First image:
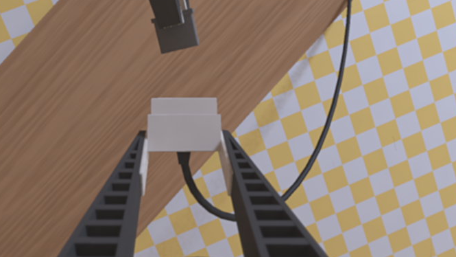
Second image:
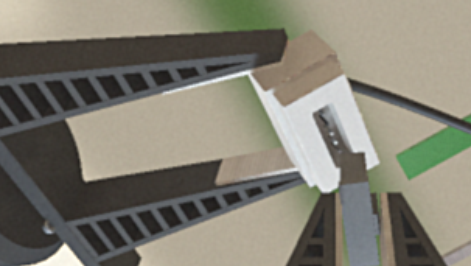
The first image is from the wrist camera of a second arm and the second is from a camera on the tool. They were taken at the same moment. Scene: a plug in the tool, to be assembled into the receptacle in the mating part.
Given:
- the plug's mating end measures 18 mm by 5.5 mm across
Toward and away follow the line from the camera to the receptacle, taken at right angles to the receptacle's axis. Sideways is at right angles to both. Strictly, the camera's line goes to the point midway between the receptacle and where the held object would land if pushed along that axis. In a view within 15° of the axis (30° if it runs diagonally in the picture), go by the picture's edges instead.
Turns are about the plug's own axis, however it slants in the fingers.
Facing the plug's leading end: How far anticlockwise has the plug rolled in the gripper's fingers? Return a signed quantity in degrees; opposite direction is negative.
-7
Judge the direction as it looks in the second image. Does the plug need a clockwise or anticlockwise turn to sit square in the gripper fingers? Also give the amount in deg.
Clockwise, 7 degrees
